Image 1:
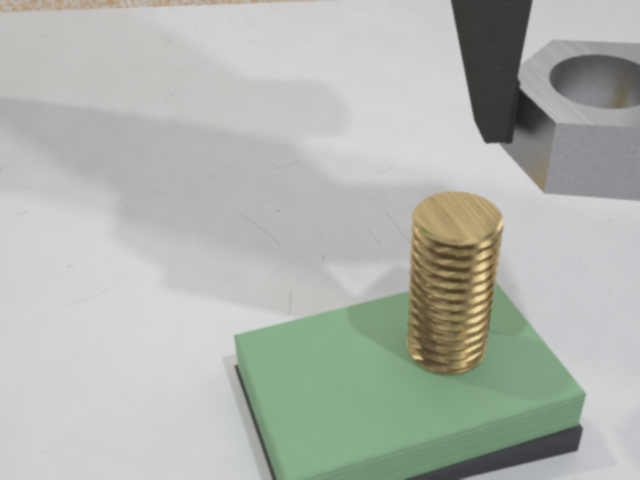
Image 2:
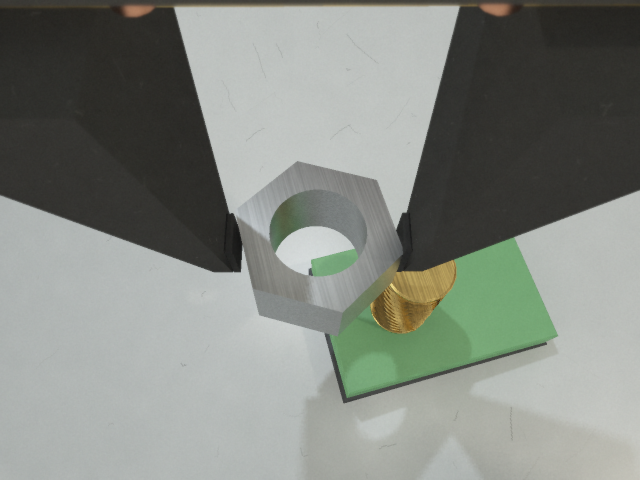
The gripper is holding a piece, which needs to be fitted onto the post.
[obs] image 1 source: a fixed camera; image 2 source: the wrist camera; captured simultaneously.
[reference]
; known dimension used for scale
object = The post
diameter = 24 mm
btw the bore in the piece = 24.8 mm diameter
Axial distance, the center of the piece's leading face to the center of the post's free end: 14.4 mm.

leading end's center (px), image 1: (587, 150)
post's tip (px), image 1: (458, 214)
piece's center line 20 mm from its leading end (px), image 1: (602, 81)
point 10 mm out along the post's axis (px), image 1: (461, 182)
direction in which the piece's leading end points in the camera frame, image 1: [0.06, 0.74, 0.67]
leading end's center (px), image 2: (316, 264)
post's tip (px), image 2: (420, 266)
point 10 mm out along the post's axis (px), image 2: (426, 255)
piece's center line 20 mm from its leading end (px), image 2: (318, 231)
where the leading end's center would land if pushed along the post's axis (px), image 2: (316, 279)
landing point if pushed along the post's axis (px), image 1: (578, 197)
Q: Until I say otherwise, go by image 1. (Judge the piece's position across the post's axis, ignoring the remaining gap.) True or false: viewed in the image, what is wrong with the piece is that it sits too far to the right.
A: True
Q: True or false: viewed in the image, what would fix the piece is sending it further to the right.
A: False
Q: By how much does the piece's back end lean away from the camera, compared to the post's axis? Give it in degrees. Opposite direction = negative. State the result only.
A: -5
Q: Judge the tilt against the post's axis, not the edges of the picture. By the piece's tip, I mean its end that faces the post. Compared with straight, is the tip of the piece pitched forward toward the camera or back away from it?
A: The tip is pitched back away from the camera.
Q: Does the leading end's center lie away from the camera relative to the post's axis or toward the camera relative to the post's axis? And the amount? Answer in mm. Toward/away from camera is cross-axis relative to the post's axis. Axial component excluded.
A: away, 15.0 mm
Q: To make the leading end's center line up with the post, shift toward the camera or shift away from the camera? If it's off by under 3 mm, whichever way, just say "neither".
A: toward
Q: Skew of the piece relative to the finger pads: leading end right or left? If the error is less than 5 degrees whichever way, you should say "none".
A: none
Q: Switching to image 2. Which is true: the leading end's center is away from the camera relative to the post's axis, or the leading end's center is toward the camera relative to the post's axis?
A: toward
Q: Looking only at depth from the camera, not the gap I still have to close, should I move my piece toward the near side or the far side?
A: Toward the far side.
